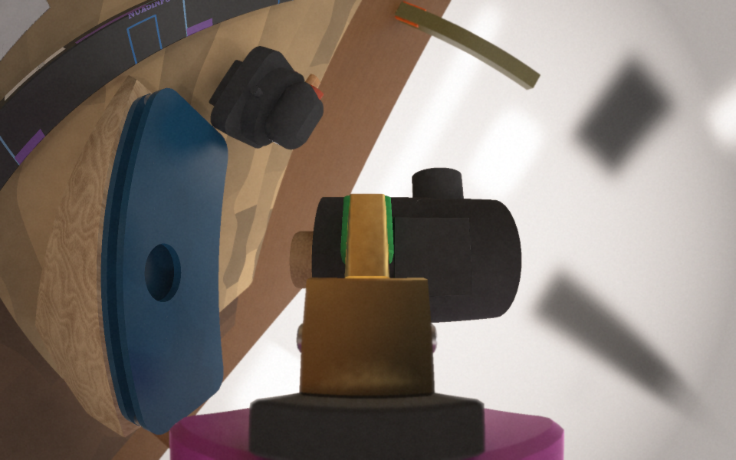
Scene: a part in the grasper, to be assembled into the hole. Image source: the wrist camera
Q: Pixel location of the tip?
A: (297, 259)
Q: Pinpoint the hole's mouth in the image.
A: (164, 272)
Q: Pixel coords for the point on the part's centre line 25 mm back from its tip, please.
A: (362, 260)
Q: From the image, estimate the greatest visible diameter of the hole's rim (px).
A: 59
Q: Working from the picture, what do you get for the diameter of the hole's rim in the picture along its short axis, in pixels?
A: 36
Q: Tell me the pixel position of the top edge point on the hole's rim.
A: (165, 243)
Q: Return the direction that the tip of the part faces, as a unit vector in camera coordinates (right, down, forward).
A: [-1.00, 0.00, 0.00]
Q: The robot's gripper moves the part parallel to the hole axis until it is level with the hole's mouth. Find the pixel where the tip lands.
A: (185, 255)
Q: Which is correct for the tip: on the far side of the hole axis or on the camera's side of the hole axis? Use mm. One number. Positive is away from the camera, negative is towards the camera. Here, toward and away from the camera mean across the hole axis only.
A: 14.2
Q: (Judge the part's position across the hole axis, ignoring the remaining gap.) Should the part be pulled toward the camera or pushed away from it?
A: pulled
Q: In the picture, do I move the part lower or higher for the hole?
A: Move it lower in the picture.
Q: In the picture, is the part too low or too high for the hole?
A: It's too high in the picture.
